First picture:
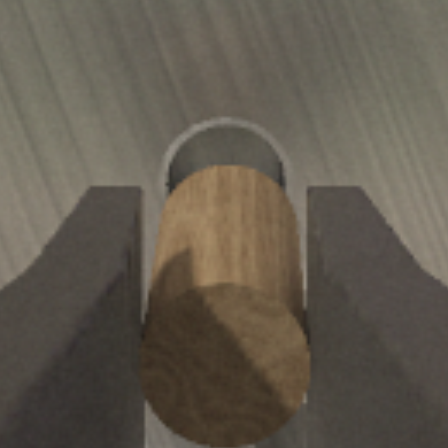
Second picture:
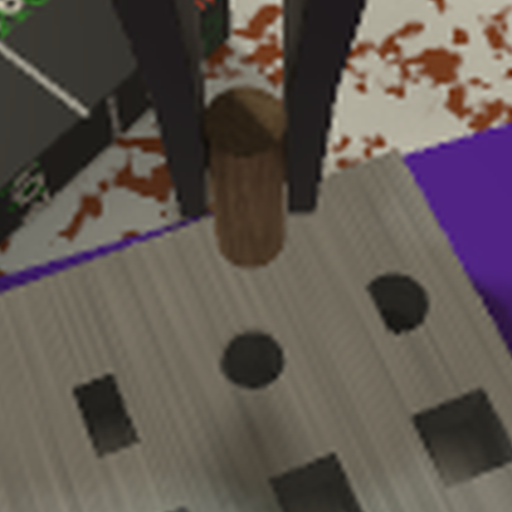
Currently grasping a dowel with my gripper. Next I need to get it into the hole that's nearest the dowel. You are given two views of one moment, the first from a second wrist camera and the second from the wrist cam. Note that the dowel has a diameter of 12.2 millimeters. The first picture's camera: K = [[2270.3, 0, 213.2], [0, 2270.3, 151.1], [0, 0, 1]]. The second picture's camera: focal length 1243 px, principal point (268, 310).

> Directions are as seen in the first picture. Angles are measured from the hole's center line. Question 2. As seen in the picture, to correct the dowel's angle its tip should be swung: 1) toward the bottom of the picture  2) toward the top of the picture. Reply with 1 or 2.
1

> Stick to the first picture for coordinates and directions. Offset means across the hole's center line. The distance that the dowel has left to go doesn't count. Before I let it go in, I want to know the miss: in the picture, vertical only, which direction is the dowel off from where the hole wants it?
Up

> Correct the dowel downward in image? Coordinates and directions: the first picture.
Yes

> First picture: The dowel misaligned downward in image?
No
